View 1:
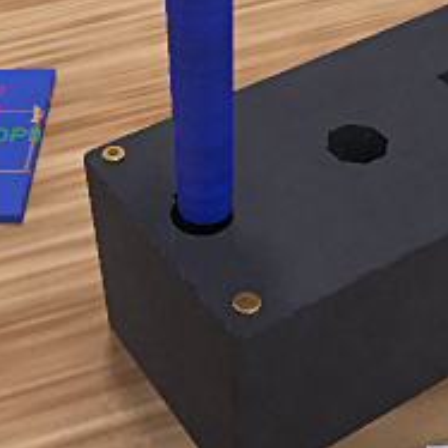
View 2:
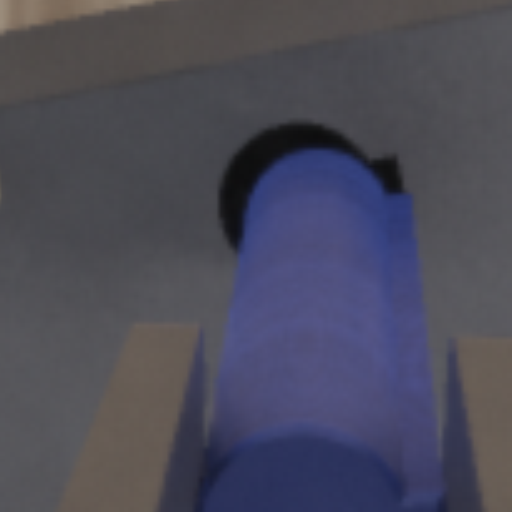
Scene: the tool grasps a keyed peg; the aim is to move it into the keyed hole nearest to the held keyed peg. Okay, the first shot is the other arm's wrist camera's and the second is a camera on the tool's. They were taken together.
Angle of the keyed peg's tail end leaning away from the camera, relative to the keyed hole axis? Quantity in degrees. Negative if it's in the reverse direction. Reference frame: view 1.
0

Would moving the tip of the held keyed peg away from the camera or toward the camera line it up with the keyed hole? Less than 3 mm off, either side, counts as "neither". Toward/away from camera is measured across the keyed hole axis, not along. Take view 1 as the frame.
neither

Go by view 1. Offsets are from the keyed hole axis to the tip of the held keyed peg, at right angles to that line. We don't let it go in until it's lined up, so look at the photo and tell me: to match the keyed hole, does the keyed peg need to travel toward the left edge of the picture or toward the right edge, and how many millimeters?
Toward the left edge, 0.6 mm

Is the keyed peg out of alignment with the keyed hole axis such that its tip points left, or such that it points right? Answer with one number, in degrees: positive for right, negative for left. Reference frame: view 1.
0

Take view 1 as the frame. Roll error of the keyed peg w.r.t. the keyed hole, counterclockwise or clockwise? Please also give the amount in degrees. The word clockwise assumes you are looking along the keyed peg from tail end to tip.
clockwise, 6°

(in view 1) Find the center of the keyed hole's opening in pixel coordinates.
[202, 213]

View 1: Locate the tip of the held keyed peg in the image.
[205, 206]

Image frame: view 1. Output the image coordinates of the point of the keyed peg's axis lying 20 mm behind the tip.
[202, 124]

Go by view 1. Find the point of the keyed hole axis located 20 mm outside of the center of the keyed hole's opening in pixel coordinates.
[199, 131]

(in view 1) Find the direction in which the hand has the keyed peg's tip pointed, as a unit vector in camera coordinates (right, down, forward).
[0.05, 0.69, 0.72]

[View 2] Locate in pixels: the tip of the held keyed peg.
[318, 219]

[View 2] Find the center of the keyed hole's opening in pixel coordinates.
[299, 203]

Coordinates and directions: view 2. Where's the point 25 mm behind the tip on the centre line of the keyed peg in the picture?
[315, 287]

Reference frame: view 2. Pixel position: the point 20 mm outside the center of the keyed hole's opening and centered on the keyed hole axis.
[295, 255]

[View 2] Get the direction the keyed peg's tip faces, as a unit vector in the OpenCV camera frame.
[0.03, -0.03, 1.00]

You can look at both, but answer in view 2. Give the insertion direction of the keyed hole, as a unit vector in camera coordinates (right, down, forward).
[0.03, -0.03, 1.00]

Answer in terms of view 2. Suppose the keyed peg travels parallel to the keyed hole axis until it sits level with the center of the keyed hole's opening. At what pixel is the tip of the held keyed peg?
[318, 219]

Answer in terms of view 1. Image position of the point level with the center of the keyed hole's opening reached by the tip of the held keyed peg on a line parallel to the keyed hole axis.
[205, 207]
